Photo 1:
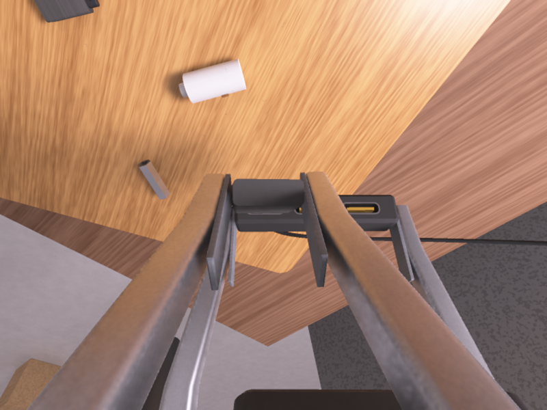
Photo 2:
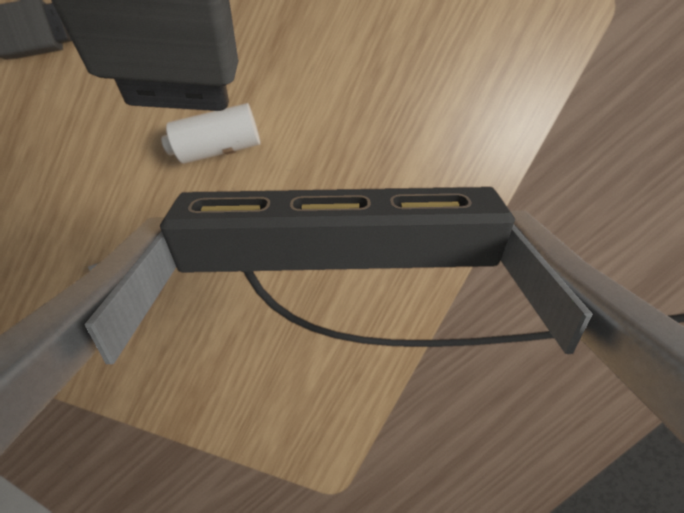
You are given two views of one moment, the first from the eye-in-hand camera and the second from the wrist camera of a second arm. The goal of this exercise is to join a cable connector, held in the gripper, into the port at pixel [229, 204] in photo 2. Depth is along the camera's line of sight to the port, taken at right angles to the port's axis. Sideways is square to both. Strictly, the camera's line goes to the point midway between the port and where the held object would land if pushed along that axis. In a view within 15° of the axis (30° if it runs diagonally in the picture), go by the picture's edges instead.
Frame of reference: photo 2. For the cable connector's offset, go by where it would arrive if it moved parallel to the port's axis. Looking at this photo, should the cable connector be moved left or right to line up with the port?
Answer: It should be moved right.
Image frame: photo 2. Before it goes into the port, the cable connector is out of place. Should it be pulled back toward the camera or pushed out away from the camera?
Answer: Pushed out
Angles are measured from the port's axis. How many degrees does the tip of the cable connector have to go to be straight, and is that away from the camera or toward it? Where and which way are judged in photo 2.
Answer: 18°, toward the camera
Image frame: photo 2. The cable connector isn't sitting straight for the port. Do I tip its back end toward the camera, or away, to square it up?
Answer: Away
